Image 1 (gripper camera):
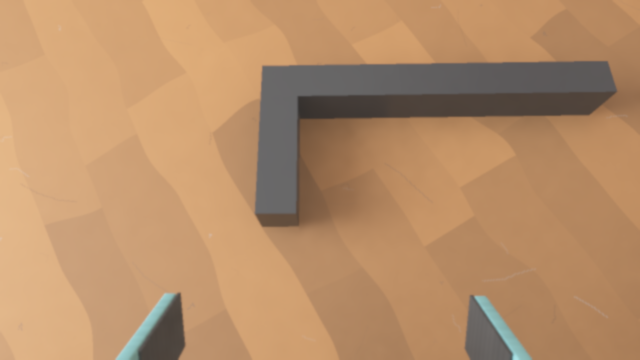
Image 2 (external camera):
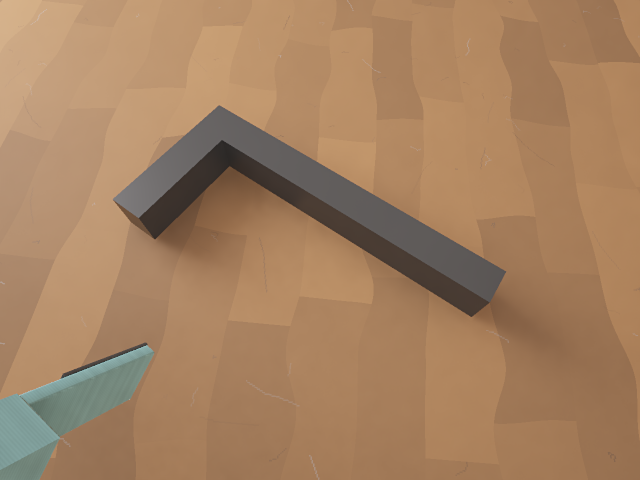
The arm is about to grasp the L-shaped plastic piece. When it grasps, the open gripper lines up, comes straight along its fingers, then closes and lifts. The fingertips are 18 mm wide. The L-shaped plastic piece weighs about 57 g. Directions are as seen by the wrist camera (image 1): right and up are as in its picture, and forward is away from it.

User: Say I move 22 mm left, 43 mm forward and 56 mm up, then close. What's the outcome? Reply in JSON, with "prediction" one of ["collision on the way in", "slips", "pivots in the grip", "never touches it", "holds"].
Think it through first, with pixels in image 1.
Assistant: Open fingertips: (164, 142) and (374, 143)
Their height above the table: 22 mm
Way in: clear.
The fingers overlap it by 4 mm from their tips.
Width at the pads: 15 mm
Once gripped, the pads press on it head-on.
Weight: about 57 g
Center of mass: (394, 108)
The pads can hold that.
Answer: {"prediction": "holds"}

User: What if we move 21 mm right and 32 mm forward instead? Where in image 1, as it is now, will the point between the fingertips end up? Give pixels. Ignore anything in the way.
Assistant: (379, 291)

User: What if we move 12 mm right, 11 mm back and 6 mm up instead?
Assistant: (368, 311)

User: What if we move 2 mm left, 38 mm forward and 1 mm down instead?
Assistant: (318, 289)
